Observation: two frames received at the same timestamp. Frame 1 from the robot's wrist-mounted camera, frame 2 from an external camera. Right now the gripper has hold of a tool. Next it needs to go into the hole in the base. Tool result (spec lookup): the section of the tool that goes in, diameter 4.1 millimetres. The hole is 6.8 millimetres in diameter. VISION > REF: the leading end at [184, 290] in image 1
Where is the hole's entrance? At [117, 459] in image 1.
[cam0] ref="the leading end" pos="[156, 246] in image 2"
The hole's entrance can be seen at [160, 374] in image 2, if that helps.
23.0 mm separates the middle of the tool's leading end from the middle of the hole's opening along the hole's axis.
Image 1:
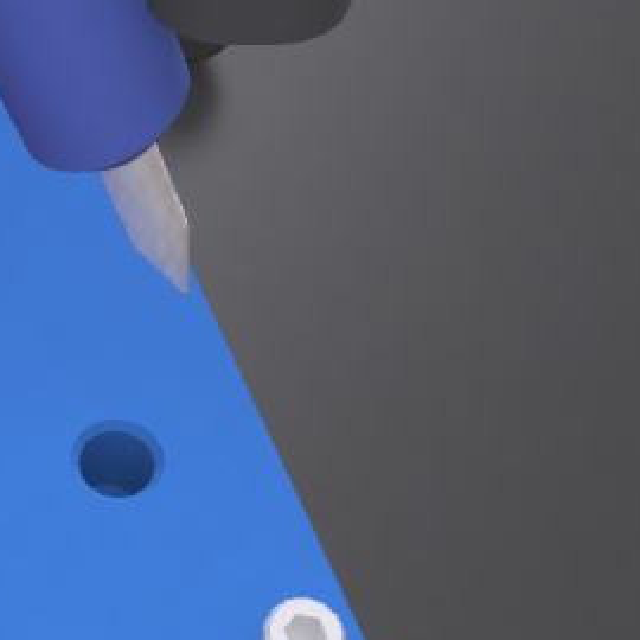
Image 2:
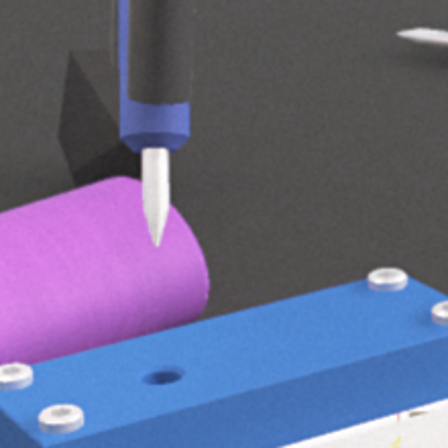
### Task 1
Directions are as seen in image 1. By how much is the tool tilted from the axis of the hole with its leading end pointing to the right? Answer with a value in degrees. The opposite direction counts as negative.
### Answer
26
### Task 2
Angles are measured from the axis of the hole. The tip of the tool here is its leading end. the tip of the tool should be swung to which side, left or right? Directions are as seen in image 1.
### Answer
left
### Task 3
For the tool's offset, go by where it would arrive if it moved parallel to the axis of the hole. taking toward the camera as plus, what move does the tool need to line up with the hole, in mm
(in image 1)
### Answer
+1.7 mm
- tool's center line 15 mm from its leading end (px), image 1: [117, 134]
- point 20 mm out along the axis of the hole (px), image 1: [144, 326]
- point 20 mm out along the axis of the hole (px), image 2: [149, 260]
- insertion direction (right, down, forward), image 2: [0.07, 0.93, 0.35]
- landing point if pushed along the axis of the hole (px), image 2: [169, 380]
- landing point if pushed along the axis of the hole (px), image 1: [146, 449]
